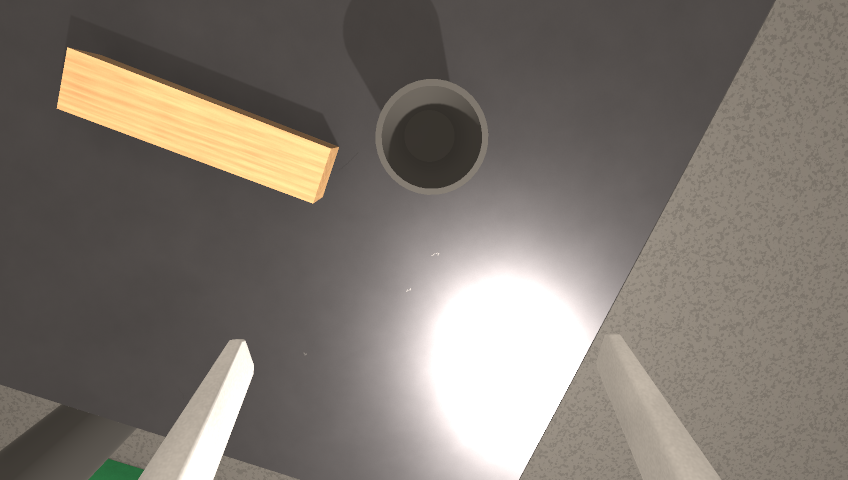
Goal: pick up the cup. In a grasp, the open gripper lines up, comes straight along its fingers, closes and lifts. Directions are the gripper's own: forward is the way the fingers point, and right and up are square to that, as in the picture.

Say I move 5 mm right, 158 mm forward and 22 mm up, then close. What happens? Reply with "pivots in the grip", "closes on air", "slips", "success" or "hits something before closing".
success

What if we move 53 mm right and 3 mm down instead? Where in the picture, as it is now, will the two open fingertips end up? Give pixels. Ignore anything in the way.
[418, 357] and [764, 353]

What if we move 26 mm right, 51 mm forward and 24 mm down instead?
[358, 300] and [607, 296]
